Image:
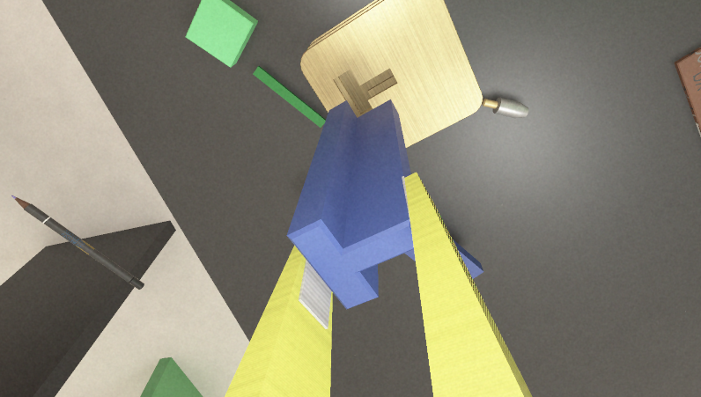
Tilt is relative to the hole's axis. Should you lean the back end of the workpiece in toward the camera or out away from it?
away
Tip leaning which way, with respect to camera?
Away from the camera.
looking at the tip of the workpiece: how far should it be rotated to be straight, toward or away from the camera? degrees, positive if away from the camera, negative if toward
-2°
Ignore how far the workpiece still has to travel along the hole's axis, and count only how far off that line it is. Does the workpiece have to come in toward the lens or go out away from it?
in
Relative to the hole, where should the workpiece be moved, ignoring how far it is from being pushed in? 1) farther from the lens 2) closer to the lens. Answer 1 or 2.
2
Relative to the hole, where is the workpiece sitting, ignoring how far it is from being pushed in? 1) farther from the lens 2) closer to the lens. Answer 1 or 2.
1
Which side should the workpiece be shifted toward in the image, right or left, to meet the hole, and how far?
Right, 1.2 mm
